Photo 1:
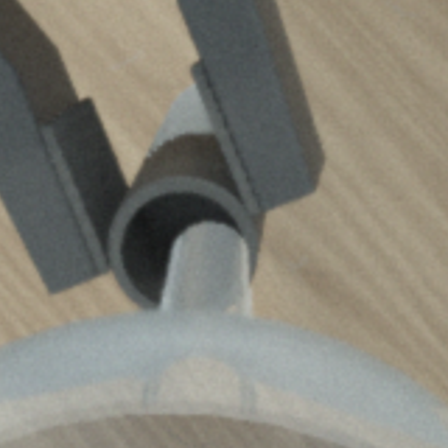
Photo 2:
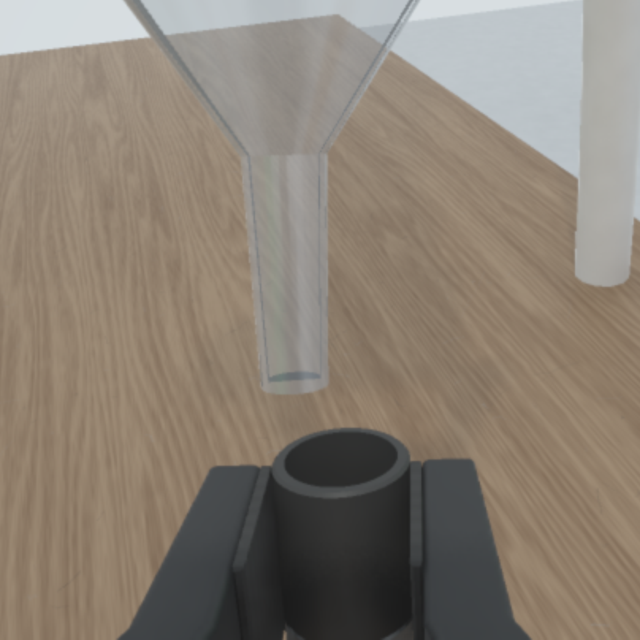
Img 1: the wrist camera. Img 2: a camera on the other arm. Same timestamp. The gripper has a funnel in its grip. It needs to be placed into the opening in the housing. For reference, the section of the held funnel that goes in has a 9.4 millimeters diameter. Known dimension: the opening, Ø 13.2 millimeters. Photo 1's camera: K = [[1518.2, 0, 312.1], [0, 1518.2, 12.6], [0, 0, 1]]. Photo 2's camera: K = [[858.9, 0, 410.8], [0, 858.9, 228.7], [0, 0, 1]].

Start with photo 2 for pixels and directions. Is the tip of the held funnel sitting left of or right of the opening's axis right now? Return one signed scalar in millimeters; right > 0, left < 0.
-5
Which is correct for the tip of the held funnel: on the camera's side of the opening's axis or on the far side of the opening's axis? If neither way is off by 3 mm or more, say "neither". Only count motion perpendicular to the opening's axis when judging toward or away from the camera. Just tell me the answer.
neither
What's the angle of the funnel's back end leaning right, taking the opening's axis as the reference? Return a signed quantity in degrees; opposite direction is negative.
1.4
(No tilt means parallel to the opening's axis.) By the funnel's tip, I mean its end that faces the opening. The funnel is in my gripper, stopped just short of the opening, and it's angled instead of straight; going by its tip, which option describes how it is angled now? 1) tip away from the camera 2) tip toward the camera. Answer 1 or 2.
2
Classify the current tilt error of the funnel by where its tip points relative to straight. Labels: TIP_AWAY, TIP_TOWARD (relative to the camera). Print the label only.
TIP_TOWARD
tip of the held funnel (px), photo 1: [210, 257]
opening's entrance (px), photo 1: [182, 251]
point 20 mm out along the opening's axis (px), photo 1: [159, 320]
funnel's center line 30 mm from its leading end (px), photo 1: [197, 427]
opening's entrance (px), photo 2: [341, 457]
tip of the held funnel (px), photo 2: [294, 385]
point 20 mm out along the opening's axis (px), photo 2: [330, 293]
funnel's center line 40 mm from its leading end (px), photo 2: [277, 24]
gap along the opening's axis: 10 mm
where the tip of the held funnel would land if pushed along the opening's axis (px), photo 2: [301, 463]
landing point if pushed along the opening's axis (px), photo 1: [218, 227]
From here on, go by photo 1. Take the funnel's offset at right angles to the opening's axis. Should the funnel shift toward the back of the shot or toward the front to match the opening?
Toward the back
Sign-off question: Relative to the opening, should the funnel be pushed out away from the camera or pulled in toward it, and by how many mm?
Out away from the camera, 4 mm
